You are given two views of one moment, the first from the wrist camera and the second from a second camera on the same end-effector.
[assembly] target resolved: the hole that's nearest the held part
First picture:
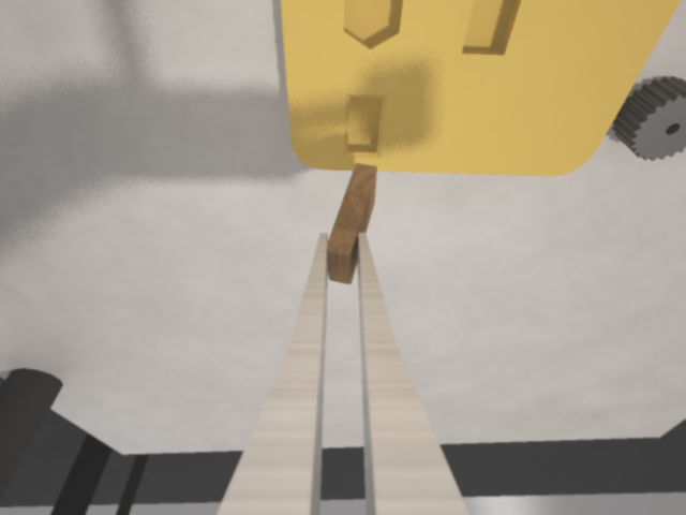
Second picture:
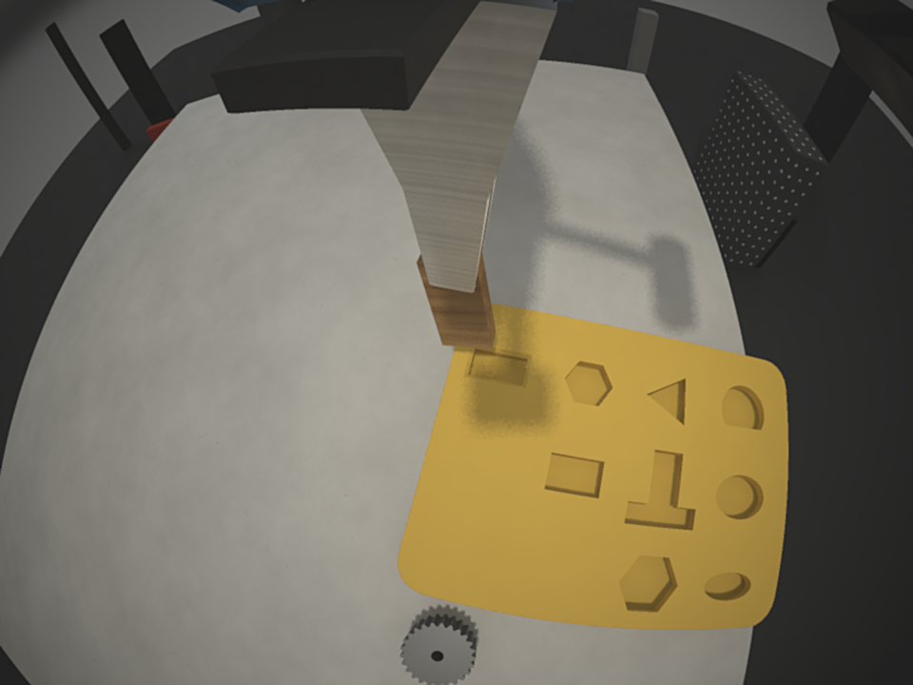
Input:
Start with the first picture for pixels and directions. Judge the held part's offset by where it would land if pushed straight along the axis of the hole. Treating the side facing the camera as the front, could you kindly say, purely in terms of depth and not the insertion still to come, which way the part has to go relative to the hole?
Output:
Toward the front
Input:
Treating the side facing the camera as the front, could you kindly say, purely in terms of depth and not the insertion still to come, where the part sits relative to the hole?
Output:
Behind it
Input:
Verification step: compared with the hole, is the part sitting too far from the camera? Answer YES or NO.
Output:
YES
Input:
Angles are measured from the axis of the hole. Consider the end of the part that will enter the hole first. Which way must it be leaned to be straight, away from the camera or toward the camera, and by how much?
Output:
Away from the camera, 9°
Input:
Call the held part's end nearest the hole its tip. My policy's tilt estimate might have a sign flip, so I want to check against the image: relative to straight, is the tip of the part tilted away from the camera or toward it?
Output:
The tip is tilted toward the camera.
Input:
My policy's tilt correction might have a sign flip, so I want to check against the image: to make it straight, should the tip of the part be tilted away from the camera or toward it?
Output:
The tip should be tilted away from the camera.
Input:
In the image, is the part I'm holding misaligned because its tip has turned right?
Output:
Yes
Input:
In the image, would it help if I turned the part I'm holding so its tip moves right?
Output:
No
